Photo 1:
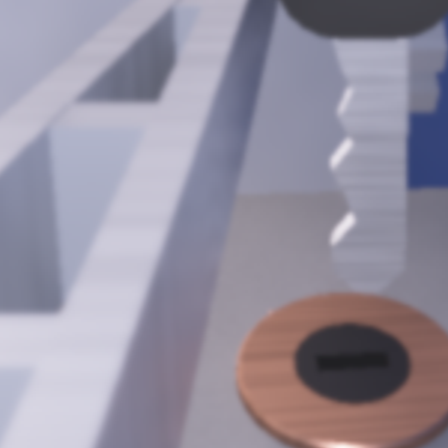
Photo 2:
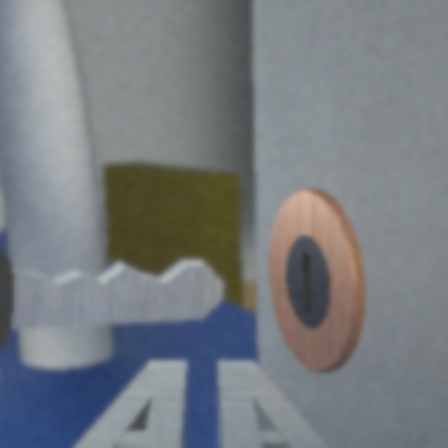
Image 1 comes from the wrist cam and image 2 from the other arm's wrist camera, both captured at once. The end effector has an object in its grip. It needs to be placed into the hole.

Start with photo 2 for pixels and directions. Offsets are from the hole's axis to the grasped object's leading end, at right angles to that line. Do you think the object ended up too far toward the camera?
No
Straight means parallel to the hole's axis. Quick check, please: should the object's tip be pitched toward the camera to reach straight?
Yes
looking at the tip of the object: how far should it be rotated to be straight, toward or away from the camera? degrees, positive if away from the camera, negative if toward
-3°
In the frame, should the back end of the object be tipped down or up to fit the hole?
down
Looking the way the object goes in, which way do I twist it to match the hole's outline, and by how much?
Counterclockwise, 10°
